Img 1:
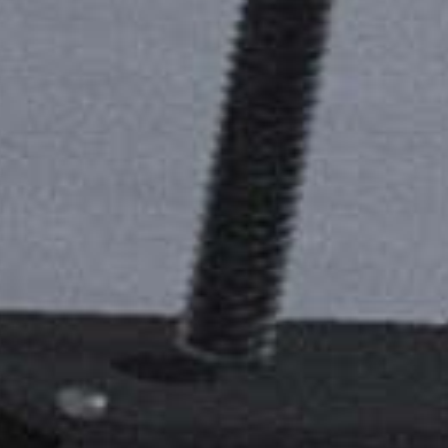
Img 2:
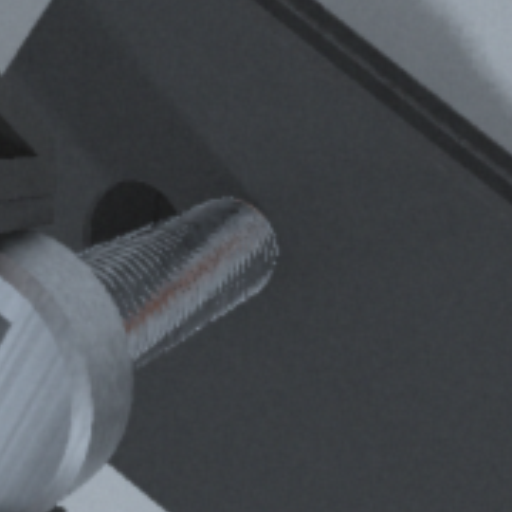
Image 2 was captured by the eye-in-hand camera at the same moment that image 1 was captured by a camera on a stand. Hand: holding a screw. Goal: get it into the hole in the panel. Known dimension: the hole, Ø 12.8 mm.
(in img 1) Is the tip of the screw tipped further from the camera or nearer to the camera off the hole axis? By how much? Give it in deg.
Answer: further, 1.1 degrees
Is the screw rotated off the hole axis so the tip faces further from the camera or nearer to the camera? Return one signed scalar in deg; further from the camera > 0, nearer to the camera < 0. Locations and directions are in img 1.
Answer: 1.1
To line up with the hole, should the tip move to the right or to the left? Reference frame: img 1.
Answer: left
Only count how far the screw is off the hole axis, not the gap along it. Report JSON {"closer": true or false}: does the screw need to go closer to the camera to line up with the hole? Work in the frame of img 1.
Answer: {"closer": true}
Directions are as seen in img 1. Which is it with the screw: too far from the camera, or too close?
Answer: Too far from the camera, 11 mm.
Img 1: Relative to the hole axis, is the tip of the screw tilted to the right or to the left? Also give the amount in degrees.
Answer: left, 2.7 degrees
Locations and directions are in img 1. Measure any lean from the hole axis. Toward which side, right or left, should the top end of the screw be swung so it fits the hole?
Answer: left
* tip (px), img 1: [223, 354]
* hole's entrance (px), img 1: [165, 370]
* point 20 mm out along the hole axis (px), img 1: [187, 200]
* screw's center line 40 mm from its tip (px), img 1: [283, 22]
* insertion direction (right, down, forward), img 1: [-0.13, 0.98, 0.16]
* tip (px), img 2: [230, 248]
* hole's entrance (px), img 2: [131, 236]
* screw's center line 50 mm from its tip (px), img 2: [42, 345]
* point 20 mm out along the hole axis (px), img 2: [58, 256]
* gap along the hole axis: 0 mm
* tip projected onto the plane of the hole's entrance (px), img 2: [231, 247]
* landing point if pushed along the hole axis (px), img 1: [222, 358]
